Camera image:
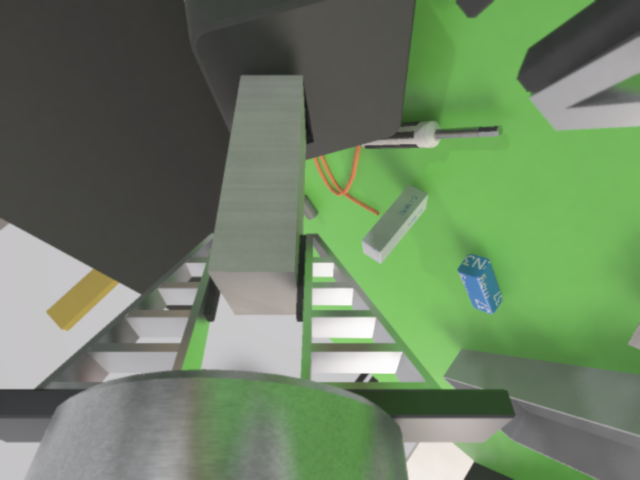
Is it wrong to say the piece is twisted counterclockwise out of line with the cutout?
Yes
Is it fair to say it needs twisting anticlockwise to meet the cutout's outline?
Yes
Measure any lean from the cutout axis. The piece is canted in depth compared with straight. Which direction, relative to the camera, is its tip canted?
Away from the camera
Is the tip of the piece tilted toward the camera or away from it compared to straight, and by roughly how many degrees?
Away from the camera, 2.8°
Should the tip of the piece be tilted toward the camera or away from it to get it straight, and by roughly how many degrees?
Toward the camera, 2.8°
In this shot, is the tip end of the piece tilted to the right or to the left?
It's tilted to the right.
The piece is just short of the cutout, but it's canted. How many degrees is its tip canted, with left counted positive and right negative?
-14.3°
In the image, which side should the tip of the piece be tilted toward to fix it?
Left
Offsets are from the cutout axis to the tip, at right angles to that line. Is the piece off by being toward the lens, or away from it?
Toward the lens, 8 mm.
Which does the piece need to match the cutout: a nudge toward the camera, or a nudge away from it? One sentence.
It needs a nudge away from the camera.
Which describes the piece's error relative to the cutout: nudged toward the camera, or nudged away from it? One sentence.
It's nudged toward the camera.
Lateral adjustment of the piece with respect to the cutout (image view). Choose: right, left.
Right
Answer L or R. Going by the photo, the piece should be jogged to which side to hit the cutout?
R
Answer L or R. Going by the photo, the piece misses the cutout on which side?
L
